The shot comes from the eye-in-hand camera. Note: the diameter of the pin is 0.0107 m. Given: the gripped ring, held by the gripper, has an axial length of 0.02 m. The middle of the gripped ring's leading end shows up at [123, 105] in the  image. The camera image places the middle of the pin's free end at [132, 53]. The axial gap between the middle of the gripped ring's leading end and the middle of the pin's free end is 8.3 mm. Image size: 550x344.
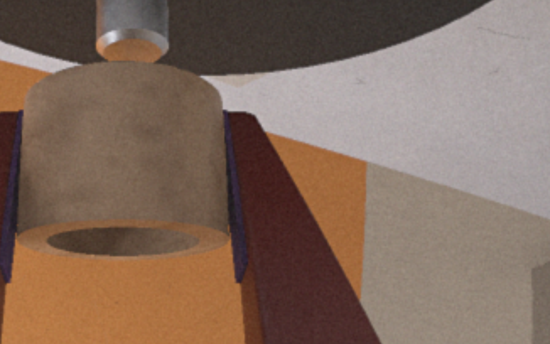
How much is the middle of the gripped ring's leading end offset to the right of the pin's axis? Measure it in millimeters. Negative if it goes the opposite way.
-1.3

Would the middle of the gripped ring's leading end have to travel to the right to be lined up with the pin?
yes

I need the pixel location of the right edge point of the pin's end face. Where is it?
[161, 53]

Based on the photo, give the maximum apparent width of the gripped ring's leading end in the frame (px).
197

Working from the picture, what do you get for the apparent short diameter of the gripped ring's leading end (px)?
80

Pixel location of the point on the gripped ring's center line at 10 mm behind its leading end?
[123, 173]

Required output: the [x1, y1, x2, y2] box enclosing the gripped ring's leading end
[24, 59, 221, 140]

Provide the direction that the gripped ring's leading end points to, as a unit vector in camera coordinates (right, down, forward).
[0.00, -0.95, 0.31]

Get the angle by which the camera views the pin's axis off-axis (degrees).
62

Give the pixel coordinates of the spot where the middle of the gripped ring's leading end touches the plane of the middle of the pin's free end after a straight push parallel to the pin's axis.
[123, 53]

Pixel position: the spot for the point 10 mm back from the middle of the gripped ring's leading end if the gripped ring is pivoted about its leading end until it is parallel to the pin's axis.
[123, 173]

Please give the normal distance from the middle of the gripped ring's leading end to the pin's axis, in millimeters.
1.4
